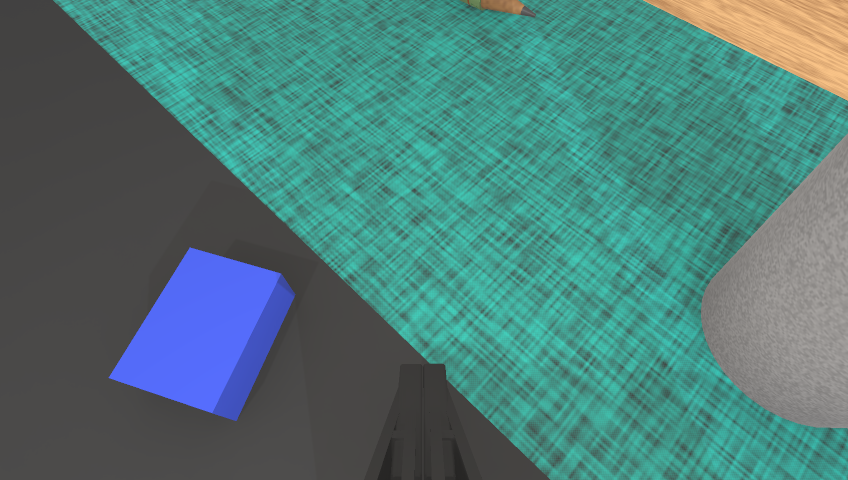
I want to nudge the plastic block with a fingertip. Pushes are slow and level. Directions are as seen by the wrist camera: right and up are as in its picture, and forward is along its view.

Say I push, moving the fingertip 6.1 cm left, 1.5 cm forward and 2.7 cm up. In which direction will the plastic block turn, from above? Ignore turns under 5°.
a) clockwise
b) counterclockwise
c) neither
b
